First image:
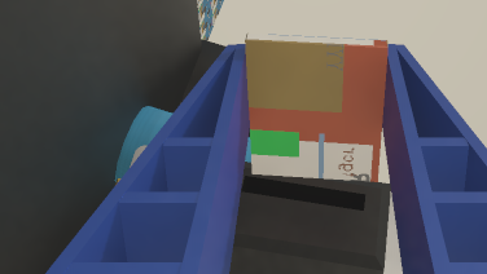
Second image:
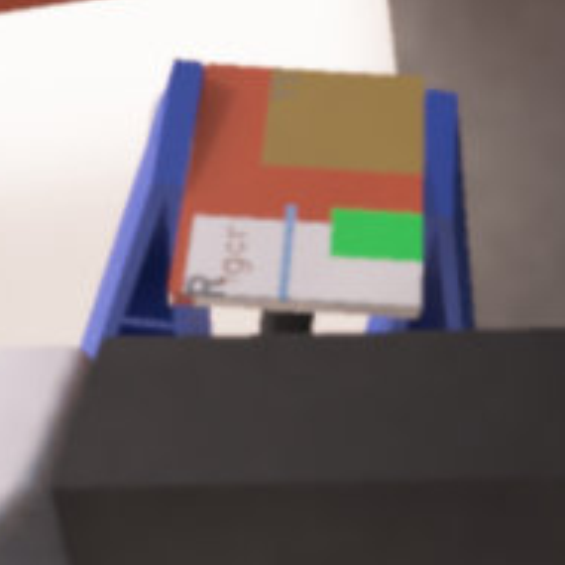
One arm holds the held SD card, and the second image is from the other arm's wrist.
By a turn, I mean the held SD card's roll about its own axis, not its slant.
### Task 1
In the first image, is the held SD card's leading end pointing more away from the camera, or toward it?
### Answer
away
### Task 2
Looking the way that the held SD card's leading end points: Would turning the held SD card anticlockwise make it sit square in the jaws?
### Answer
yes
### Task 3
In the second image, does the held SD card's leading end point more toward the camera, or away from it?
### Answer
toward
